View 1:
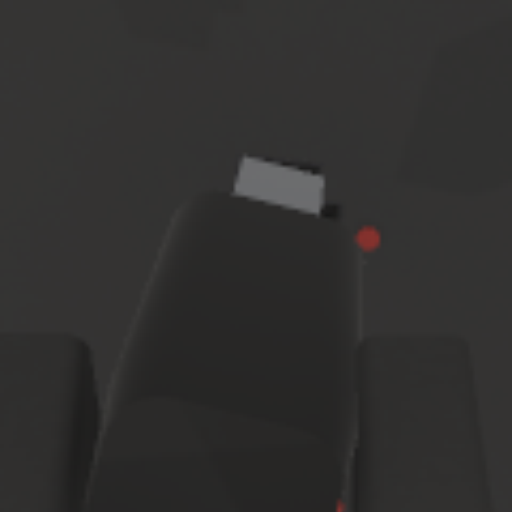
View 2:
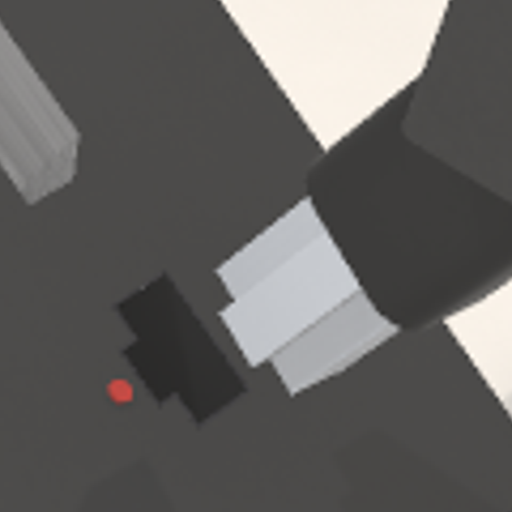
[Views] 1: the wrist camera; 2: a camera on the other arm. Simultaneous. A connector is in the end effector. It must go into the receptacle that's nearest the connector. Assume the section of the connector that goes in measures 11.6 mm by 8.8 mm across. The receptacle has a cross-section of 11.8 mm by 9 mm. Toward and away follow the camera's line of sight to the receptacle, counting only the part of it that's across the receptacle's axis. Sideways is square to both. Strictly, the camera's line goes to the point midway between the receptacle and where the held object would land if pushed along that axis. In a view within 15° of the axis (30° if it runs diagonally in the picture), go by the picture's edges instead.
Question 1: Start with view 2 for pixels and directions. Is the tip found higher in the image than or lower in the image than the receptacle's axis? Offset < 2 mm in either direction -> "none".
Lower
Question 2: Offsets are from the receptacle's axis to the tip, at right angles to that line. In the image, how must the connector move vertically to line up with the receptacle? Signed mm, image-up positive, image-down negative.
+2.7 mm
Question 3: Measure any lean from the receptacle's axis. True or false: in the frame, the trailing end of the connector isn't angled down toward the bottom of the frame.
True
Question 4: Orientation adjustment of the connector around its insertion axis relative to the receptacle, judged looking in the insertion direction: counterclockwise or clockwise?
counterclockwise
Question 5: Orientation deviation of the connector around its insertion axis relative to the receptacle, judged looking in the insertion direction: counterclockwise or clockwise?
clockwise
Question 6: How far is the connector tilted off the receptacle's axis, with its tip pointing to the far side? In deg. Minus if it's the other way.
-2
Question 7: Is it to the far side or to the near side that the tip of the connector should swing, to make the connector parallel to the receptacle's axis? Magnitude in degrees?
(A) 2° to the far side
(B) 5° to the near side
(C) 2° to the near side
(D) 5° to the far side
A
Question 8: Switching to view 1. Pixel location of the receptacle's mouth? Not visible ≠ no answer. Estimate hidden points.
(272, 227)
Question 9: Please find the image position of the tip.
(266, 232)
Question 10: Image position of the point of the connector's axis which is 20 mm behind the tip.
(248, 325)
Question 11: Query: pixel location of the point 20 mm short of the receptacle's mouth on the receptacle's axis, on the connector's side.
(266, 305)
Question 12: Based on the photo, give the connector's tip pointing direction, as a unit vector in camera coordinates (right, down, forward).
[0.04, -0.40, 0.92]
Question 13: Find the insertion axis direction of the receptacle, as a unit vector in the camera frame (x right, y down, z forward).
[0.01, -0.38, 0.93]
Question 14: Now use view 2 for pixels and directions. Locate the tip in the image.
(278, 321)
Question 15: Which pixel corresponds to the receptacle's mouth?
(181, 348)
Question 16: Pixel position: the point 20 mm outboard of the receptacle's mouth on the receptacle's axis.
(326, 245)
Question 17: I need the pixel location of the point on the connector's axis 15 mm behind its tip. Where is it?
(394, 234)
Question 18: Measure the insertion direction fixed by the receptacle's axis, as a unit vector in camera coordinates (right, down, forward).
[-0.62, 0.38, 0.68]
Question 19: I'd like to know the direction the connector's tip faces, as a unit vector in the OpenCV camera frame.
[-0.62, 0.42, 0.66]
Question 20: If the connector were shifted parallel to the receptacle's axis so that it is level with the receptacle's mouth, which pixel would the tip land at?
(204, 372)
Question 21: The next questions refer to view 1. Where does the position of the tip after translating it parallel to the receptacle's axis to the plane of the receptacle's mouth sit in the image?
(270, 197)
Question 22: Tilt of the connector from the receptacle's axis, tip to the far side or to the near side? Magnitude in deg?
2° to the near side
